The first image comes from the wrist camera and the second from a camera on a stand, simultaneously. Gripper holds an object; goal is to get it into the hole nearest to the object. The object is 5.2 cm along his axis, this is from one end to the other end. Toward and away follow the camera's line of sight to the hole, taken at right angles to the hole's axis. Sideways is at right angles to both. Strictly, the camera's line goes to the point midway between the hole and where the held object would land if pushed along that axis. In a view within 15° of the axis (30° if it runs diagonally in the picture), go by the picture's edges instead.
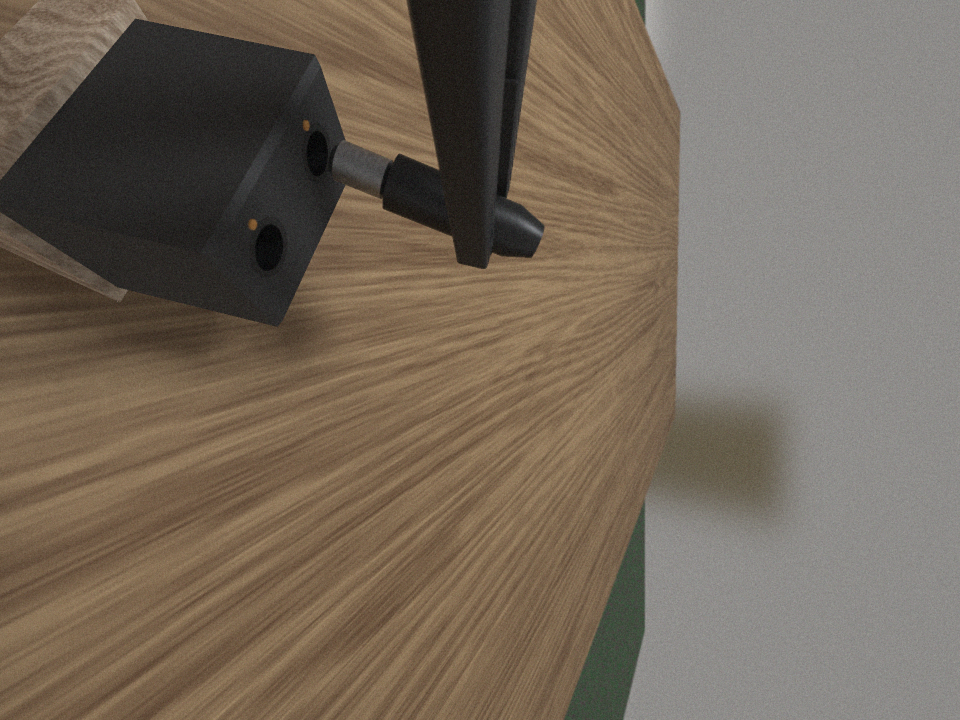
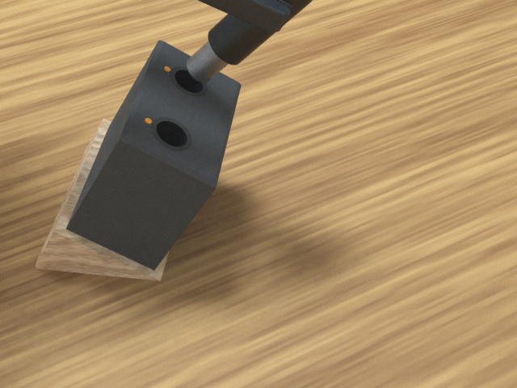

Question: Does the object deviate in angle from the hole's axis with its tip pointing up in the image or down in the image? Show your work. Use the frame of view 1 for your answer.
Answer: Tip at (334, 158)
50 mm back along its center line: (531, 239)
If it were straight, that would be at (545, 204)
The difference has a component of 38.7 px down in the image
At about 4.48 px/mm, that's 38.7 / 4.48 = 8.6 mm
Its tail end leans asin(8.6 / 50) = 10° that way, so its tip points up in the image
=> Up

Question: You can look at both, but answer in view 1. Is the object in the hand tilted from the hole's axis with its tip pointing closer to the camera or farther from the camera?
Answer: Closer
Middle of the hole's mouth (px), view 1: (317, 154)
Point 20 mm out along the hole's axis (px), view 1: (399, 171)
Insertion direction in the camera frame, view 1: [-0.97, -0.24, 0.07]
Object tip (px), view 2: (195, 72)
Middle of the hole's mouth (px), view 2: (189, 81)
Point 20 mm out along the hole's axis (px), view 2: (218, 34)
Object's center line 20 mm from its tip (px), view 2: (238, 35)
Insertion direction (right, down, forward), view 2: [-0.49, 0.60, 0.63]
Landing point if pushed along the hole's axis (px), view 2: (189, 81)
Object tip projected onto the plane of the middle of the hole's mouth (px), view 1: (317, 154)
